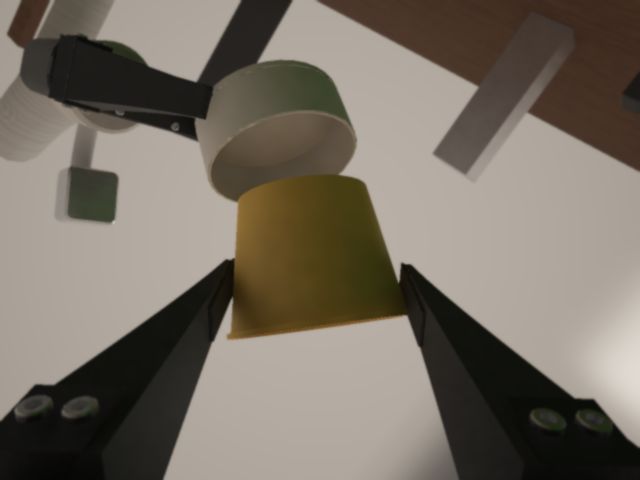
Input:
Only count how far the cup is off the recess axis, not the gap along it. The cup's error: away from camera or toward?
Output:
Away from the camera.
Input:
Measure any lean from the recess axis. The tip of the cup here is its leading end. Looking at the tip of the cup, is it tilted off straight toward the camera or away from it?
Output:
Toward
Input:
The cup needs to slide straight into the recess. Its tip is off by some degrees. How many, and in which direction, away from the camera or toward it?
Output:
12 degrees, toward the camera.
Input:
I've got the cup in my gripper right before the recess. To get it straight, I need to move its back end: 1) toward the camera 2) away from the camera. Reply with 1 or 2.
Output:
1
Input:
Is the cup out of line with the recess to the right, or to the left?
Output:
right
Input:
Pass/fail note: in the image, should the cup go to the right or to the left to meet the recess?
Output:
To the left
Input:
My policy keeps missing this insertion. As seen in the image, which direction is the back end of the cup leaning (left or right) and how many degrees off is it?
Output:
Left, 10 degrees
